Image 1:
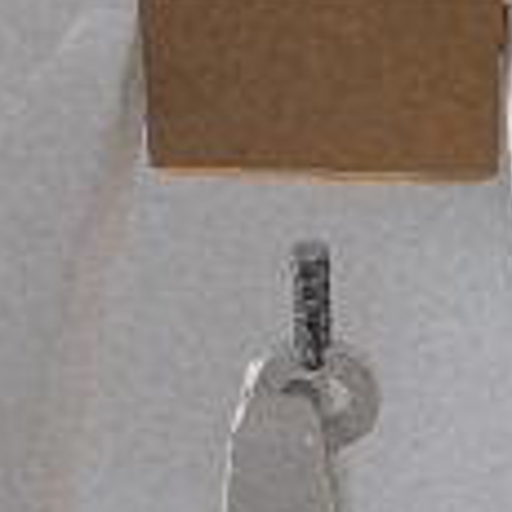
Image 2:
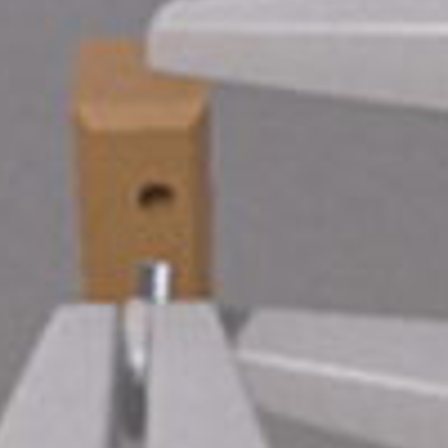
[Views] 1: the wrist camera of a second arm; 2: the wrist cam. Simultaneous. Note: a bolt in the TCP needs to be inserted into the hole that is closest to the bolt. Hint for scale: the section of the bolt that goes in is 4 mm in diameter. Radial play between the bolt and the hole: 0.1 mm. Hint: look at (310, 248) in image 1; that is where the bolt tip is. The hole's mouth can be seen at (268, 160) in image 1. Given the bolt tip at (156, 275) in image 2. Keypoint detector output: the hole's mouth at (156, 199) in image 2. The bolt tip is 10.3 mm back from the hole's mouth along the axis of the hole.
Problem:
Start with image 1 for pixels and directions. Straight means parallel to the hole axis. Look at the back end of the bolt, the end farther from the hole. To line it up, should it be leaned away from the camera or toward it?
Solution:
Toward it

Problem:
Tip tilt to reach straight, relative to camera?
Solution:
3.2° away from the camera.
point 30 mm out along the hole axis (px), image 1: (276, 403)
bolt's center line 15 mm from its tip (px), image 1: (314, 364)
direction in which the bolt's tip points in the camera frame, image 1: [-0.01, -0.90, -0.43]
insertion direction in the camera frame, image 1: [0.00, -0.93, -0.38]
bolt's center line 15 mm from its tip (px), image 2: (144, 348)
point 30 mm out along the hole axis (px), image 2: (149, 337)
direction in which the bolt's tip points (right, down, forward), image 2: [0.05, -0.50, 0.87]
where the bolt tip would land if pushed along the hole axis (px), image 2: (158, 231)
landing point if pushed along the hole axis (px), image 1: (307, 161)

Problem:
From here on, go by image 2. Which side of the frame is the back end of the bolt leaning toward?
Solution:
Left
